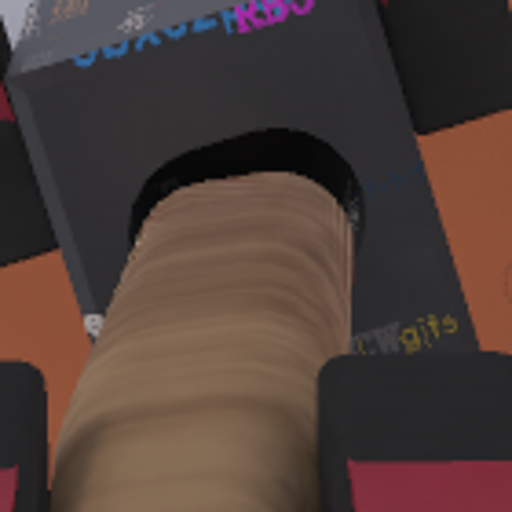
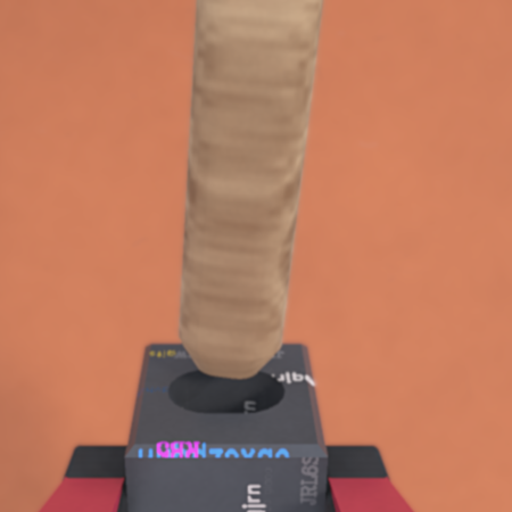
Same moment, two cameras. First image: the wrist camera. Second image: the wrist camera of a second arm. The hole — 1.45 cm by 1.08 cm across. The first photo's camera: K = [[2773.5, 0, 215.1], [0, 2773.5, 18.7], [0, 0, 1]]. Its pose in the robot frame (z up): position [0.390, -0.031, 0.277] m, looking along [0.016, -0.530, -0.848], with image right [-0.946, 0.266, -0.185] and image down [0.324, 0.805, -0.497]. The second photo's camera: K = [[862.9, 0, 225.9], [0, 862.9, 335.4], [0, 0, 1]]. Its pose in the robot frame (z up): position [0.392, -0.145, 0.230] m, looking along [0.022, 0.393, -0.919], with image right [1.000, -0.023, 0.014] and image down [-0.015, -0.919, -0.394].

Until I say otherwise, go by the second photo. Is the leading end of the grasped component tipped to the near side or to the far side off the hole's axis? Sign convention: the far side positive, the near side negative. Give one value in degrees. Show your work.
Leading end at [227, 365]
30 mm back along its center line: [248, 121]
If it were straight, that would be at [227, 118]
The difference has a component of 2.0 px to the near side
At about 2.22 px/mm, that's 2.0 / 2.22 = 0.9 mm
Its tail end leans asin(0.9 / 30) = 2° that way, so its leading end points to the far side
Answer: 2
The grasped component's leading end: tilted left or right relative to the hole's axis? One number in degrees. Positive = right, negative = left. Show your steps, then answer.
Leading end at [227, 365]
30 mm back along its center line: [248, 121]
If it were straight, that would be at [227, 118]
The difference has a component of 21.1 px right
At about 9.49 px/mm, that's 21.1 / 9.49 = 2.2 mm
Its tail end leans asin(2.2 / 30) = 4° that way, so its leading end points left
Answer: -4
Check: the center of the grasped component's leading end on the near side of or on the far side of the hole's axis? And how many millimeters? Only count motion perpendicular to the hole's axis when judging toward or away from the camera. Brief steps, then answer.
The second photo: leading end at [227, 365], hole at [226, 390]
The first photo: leading end at [247, 238], hole at [247, 225]
Let g be the gap along the axis, d the offset away from the second photo's camera, and s the offset to the right in the second photo
s ≈ 0.1 mm
In the second photo it looks 3.0 mm out along the axis: 0.86 g + 0.51 d = 3.0
In the first photo it looks 0.8 mm out along the axis: 0.21 g + 0.97 d + 0.13 s = 0.8
Solving: g = 3.5 mm, d = 0.1 mm
Answer: far side, 0.1 mm
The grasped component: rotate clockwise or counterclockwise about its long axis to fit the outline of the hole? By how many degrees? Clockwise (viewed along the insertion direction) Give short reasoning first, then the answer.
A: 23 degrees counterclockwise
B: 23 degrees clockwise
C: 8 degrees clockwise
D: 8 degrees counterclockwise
Across its leading end, its midline runs from [197, 361] to [257, 369]
Matched to the hole, that would run from [196, 363] to [258, 367]
So it's rolled about 8° clockwise
Answer: D
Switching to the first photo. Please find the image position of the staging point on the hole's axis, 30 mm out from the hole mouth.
[268, 350]
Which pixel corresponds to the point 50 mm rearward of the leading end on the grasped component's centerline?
[193, 487]
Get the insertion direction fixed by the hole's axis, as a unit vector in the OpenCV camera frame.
[-0.02, -0.13, 0.99]
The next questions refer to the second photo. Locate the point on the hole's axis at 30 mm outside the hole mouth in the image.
[226, 150]
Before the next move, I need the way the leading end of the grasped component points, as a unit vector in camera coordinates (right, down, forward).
[-0.07, 0.87, 0.48]
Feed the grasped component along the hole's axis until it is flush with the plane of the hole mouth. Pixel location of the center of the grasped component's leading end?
[227, 390]
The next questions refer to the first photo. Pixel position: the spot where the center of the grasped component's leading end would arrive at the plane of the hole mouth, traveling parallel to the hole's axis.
[245, 226]
